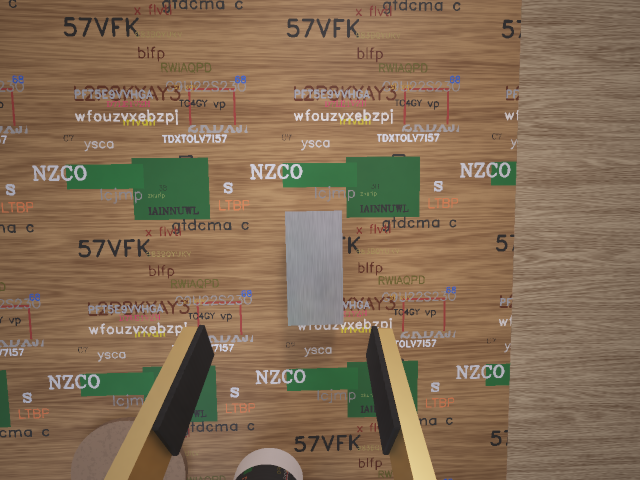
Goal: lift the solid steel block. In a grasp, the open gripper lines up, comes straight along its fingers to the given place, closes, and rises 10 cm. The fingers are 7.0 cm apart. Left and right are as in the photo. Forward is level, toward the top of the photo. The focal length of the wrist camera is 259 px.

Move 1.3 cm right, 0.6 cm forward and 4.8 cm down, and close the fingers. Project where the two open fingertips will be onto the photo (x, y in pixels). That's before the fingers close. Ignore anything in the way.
[262, 296] and [373, 297]

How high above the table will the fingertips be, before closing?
4.6 cm

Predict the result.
The fingers miss it, and close on air.

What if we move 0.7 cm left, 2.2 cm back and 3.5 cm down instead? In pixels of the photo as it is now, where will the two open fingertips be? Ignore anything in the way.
[222, 349] and [343, 350]

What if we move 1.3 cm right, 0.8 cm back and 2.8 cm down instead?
[255, 331] and [381, 332]

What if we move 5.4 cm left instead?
[84, 341] and [246, 342]
